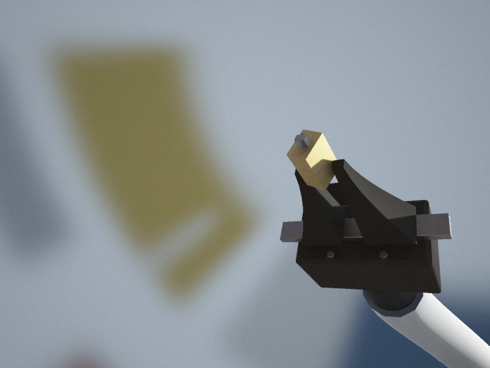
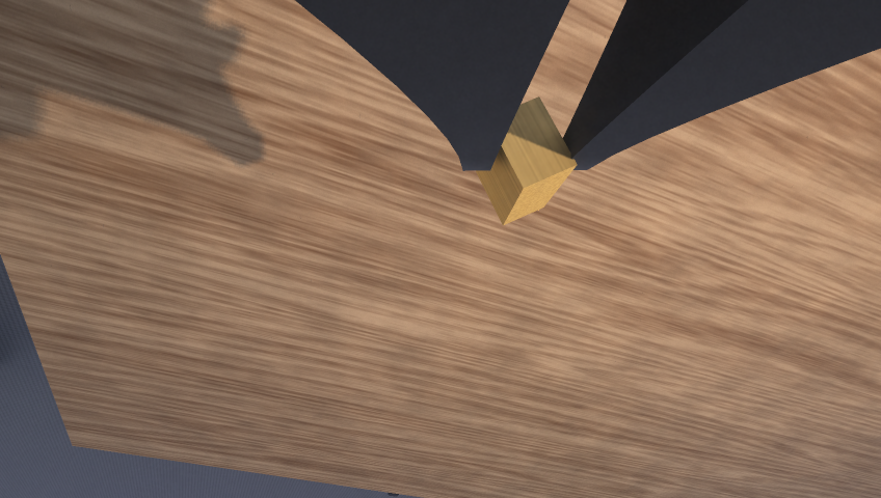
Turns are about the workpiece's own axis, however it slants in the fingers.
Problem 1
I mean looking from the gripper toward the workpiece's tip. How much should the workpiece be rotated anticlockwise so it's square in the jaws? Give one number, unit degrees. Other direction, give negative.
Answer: -24
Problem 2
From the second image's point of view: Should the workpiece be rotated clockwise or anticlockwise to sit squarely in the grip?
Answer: clockwise
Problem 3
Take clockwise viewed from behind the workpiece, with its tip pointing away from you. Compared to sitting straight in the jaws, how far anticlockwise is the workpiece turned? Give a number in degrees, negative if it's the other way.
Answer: 24
